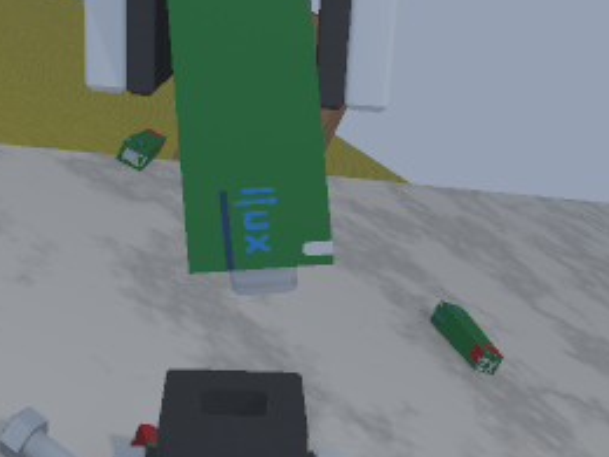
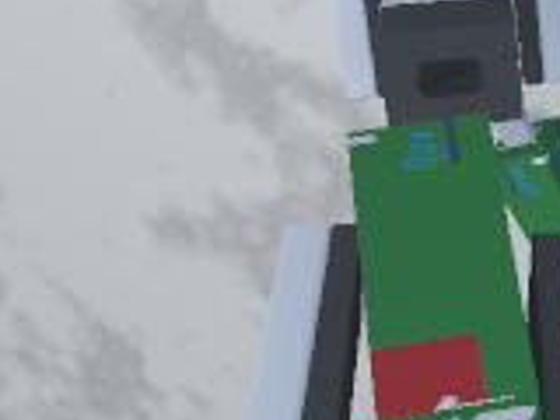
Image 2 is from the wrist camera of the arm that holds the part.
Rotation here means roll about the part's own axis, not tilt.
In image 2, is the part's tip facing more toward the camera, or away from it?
away
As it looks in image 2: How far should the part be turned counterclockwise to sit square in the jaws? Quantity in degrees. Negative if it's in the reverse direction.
-9
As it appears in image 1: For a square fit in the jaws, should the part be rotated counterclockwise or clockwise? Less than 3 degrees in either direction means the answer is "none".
clockwise
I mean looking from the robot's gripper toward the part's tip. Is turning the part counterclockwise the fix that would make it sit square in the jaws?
no
